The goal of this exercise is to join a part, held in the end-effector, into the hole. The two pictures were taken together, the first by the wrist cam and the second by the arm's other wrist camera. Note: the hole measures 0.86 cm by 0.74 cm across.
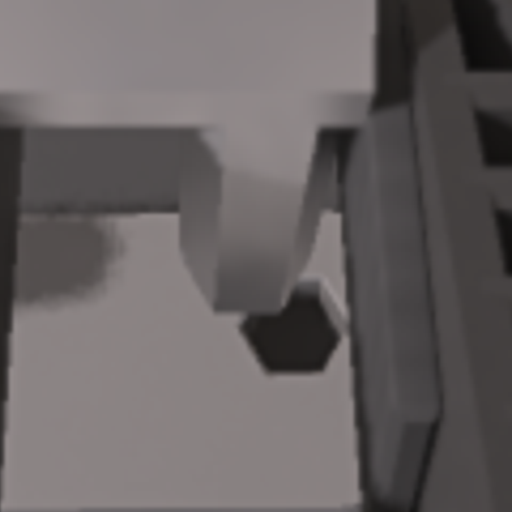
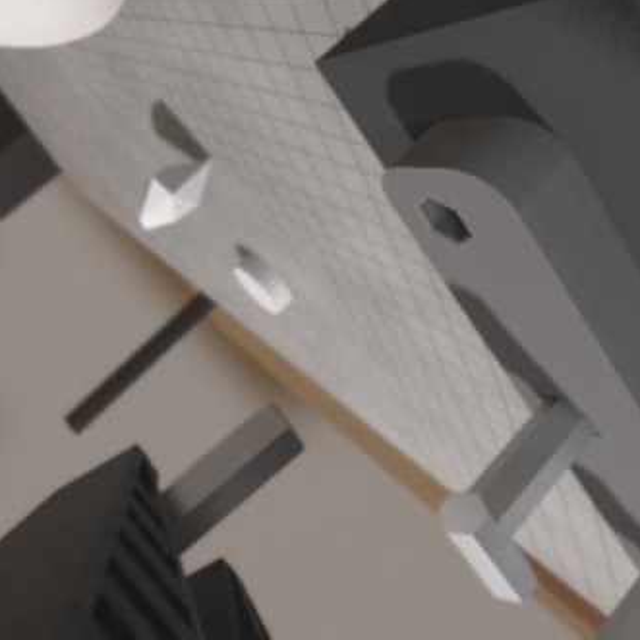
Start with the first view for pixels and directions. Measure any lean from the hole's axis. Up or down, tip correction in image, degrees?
Up 4°
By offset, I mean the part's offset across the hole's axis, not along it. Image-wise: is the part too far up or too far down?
Too far down
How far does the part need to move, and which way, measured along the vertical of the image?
2.8 mm toward the top
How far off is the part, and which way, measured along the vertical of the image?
2.8 mm toward the bottom
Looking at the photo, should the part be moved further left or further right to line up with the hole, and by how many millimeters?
Further right, 2.9 mm
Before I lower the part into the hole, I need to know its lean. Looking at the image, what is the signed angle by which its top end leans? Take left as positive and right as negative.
-4°
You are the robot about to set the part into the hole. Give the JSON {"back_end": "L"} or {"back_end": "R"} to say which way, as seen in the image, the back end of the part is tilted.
{"back_end": "R"}
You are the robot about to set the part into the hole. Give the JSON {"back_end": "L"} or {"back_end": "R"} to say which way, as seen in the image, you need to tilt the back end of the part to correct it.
{"back_end": "L"}
